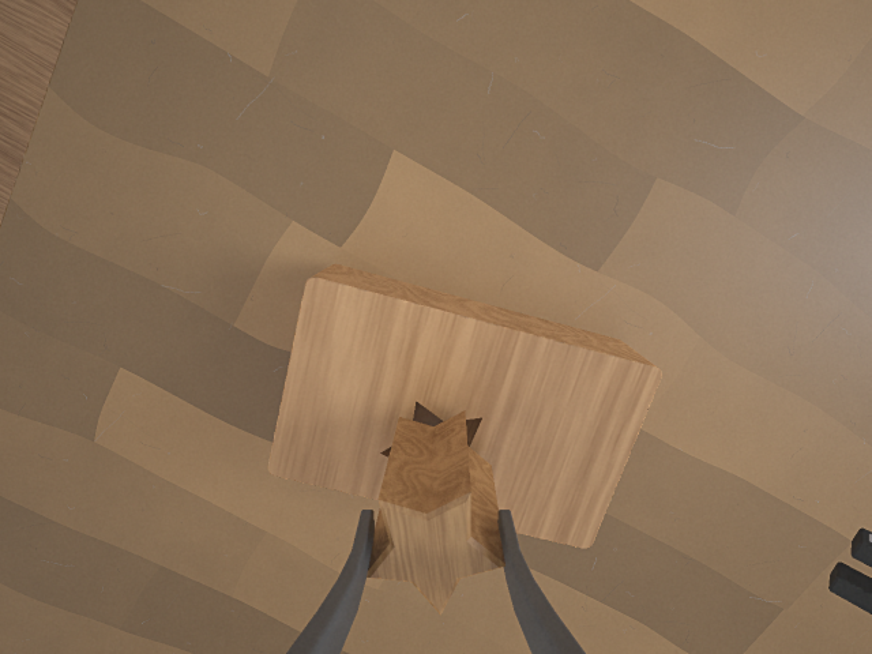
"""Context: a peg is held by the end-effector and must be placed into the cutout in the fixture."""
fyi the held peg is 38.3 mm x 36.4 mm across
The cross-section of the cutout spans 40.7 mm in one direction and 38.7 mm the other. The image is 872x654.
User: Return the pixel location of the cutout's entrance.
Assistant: (437, 450)
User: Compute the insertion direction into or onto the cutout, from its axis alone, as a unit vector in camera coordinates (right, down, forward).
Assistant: [0.00, -0.25, 0.97]
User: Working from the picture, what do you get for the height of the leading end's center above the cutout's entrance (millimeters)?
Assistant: 2.8
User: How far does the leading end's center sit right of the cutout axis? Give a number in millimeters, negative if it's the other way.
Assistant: 0.1
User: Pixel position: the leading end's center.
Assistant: (437, 453)
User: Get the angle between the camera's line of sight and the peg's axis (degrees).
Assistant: 28
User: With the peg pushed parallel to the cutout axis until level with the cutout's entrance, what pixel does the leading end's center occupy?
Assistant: (437, 449)
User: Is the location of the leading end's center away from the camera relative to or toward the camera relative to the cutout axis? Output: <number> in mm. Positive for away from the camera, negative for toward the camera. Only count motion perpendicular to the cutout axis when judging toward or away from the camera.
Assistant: -0.5
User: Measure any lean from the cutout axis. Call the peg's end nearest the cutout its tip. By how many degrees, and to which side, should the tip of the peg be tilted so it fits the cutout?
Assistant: 2° to the left
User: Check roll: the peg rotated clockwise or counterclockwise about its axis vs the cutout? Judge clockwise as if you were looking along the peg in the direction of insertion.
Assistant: Counterclockwise
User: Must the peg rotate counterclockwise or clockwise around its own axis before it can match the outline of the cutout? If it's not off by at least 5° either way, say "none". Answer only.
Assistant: Clockwise
